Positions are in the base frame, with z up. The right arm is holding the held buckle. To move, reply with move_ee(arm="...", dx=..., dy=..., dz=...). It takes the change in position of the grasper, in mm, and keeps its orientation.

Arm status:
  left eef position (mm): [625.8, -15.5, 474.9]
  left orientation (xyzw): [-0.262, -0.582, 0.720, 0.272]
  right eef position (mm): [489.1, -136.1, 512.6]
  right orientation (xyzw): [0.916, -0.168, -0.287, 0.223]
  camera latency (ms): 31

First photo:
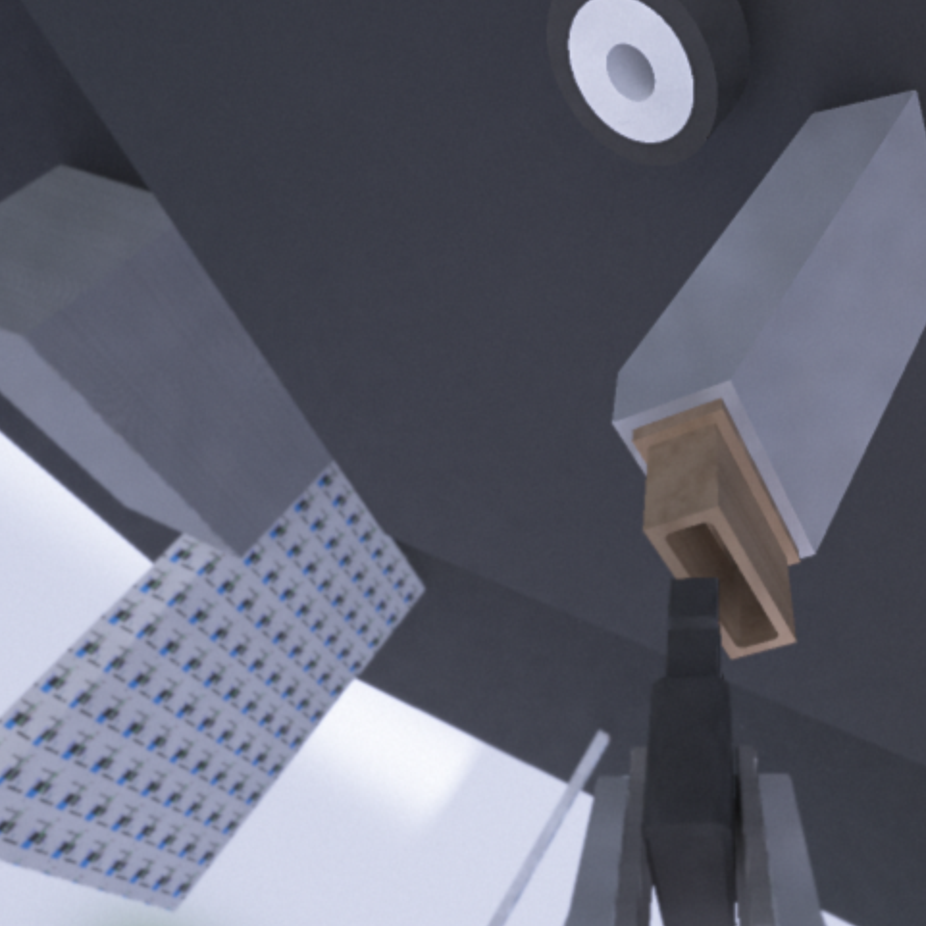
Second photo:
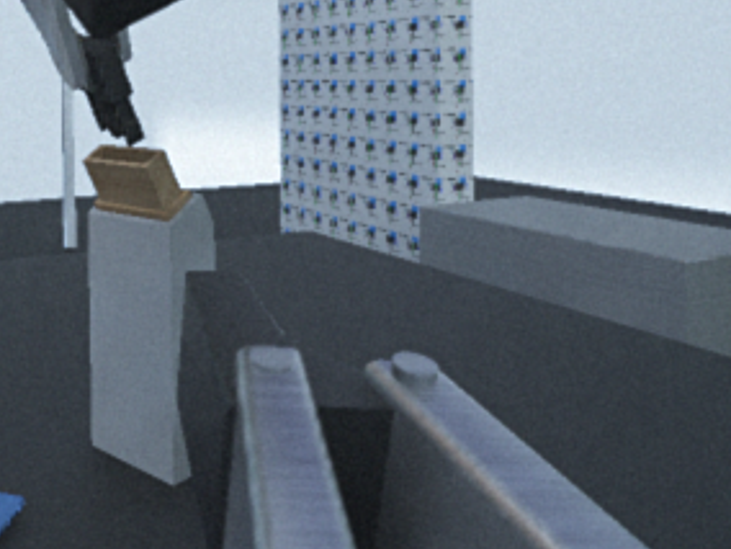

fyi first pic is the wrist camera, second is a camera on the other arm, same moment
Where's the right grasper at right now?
[489.1, -136.1, 512.6]
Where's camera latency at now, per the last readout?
31 ms
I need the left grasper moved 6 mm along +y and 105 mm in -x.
move_ee(arm="left", dx=-105.0, dy=6.0, dz=0.0)
